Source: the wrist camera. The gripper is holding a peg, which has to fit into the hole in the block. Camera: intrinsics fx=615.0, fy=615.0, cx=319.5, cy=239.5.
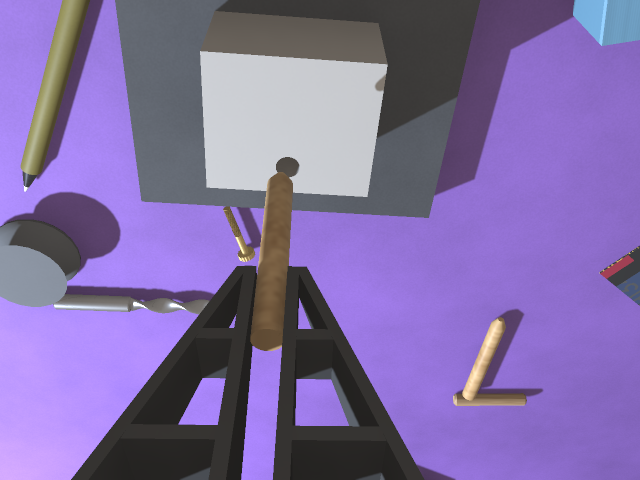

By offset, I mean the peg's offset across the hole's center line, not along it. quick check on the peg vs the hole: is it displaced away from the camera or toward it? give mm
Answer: toward the camera, 7.9 mm
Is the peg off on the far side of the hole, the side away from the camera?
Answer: No
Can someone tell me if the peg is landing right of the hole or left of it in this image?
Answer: It's landing left of it.
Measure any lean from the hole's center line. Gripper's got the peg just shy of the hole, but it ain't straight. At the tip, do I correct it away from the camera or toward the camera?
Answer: Away
